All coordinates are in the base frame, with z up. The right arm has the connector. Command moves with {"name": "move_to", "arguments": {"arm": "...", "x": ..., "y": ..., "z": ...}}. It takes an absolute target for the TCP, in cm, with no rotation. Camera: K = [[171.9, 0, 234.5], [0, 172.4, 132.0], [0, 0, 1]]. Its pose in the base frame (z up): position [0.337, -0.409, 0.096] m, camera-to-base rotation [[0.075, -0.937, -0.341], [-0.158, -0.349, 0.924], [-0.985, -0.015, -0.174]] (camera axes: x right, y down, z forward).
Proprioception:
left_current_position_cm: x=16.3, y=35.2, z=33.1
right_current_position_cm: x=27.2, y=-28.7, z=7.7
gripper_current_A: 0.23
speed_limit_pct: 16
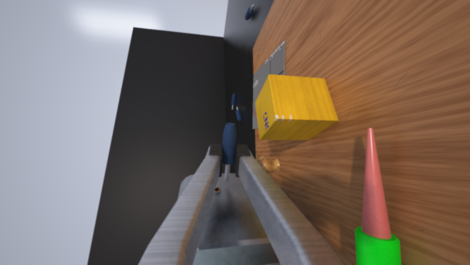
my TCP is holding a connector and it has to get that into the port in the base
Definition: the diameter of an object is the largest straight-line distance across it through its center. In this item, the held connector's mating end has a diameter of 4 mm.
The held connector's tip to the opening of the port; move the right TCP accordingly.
{"name": "move_to", "arguments": {"arm": "right", "x": 26.8, "y": -29.3, "z": 8.6}}
